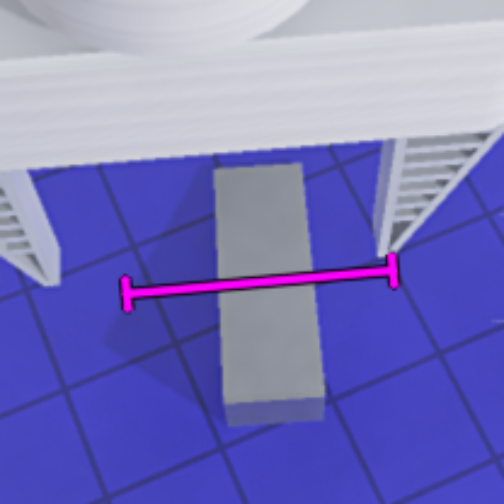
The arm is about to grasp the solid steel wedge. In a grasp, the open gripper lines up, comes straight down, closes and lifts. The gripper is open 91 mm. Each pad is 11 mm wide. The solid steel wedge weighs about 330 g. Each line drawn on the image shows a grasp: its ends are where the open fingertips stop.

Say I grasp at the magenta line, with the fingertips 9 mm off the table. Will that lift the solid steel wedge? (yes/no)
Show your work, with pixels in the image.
Open fingertips: (126, 293) and (392, 270)
Way in: clear.
The fingers overlap it by 7 mm from their tips.
Width at the pads: 31 mm
Once gripped, the pads press on it head-on.
Weight: about 330 g
Center of mass: (268, 314), 12 mm horizontally from the middle of where it's gripped
The pads can hold that.
Answer: yes
